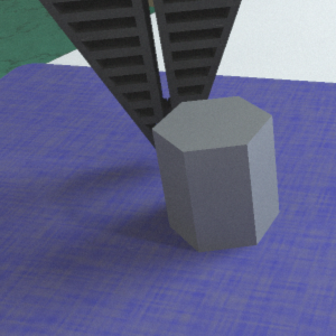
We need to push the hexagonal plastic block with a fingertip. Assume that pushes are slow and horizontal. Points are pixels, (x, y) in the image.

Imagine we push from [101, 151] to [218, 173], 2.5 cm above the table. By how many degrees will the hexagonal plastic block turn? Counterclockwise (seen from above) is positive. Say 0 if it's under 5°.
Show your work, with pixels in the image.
In the image, it goes mostly right.
The center of mass is at [219, 172]. Projected to the push's height, it's at [217, 160].
The push's line passes below the center of mass.
Pushing right, below the center of mass, turns it counterclockwise.
Answer: 35
